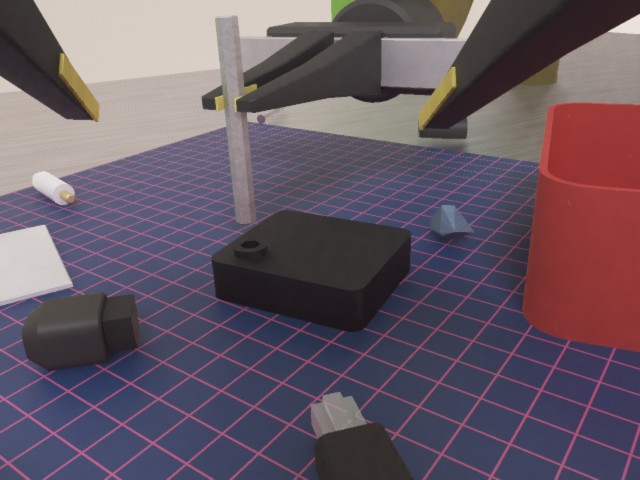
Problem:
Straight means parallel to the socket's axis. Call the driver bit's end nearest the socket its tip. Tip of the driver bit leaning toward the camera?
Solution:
Yes
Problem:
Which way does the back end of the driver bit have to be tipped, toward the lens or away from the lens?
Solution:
Toward the lens
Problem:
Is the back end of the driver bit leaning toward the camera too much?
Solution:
No
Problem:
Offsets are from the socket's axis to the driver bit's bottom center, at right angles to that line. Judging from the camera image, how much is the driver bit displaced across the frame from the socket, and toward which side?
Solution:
0.6 mm toward the left
